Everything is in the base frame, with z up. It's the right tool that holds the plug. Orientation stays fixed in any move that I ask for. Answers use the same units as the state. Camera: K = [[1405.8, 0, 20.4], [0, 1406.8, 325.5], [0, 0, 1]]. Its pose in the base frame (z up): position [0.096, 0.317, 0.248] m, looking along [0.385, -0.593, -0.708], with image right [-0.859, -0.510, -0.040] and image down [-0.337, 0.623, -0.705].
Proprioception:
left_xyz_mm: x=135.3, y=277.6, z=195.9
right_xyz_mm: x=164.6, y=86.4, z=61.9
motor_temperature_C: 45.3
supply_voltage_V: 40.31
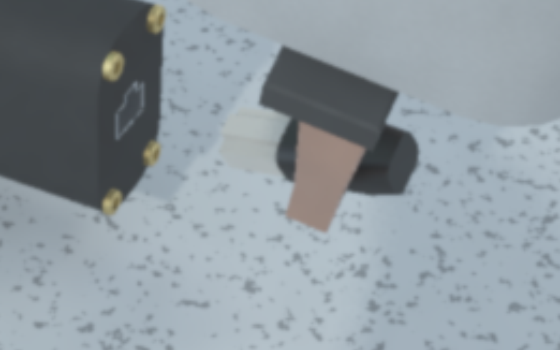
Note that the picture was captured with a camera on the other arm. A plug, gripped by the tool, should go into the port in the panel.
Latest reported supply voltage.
40.31 V
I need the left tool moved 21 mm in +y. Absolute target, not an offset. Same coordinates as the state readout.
x=135.3, y=298.6, z=195.9
